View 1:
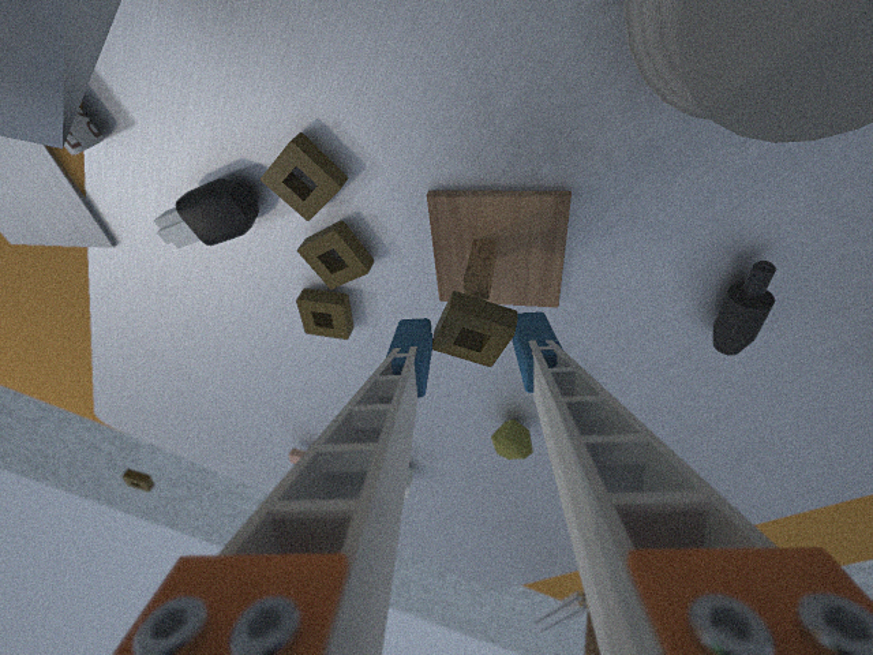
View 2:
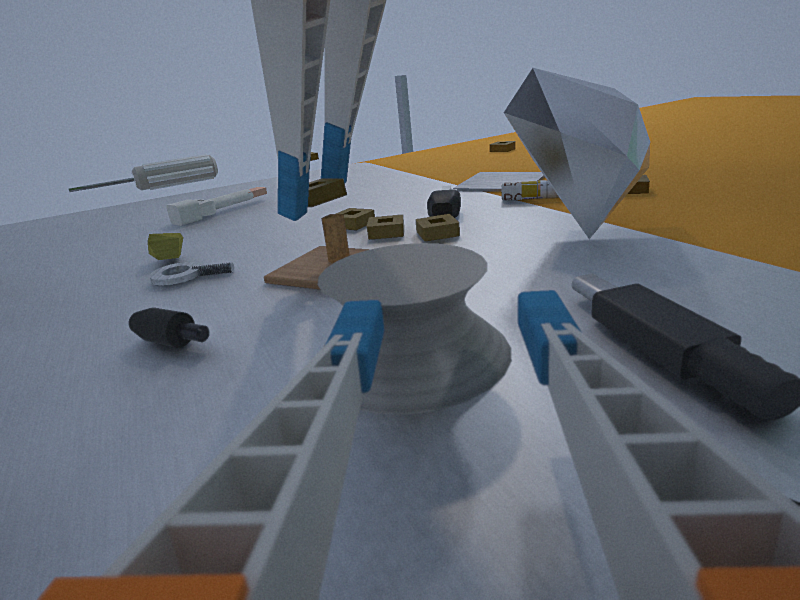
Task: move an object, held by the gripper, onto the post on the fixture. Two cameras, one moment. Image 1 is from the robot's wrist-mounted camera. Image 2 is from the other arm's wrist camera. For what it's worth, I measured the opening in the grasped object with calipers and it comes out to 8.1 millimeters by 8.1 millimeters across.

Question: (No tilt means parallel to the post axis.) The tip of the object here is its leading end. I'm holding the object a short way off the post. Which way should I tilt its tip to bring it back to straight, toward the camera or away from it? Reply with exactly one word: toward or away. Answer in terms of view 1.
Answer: away
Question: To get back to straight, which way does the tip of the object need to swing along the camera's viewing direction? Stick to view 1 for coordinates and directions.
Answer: Away from the camera
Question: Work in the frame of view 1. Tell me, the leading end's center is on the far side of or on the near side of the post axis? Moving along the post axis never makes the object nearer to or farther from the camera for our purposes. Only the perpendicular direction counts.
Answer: far side
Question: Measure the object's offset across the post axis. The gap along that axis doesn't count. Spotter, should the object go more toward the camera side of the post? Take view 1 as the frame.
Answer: Yes
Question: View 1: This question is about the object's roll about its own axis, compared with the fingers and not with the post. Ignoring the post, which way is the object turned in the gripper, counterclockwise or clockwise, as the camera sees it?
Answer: It's turned clockwise in the gripper.
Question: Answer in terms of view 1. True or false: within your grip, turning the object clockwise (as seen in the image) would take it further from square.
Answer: True
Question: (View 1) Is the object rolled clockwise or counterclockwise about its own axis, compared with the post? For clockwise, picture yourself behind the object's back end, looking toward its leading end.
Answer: clockwise
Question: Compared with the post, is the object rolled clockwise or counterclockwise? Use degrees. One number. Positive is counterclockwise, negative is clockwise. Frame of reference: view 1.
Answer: -23
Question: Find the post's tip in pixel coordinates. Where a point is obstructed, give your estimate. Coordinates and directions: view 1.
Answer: (476, 289)
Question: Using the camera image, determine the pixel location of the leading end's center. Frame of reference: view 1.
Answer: (474, 320)
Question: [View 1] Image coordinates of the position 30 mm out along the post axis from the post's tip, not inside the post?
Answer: (459, 371)
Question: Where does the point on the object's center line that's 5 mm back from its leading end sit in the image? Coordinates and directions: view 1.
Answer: (472, 334)
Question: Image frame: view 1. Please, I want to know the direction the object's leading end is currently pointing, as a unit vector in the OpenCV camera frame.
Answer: [0.16, -0.74, 0.65]
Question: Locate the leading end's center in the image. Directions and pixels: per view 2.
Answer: (318, 200)
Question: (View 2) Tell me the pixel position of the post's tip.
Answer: (332, 216)
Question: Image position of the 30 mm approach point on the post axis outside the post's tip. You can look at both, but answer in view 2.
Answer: (321, 143)
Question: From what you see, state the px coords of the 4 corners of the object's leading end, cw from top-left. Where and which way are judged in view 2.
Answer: (289, 205), (325, 193), (348, 194), (311, 207)
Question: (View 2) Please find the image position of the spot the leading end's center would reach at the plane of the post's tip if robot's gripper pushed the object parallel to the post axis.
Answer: (321, 215)
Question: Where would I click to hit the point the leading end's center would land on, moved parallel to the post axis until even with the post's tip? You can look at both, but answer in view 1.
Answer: (477, 305)
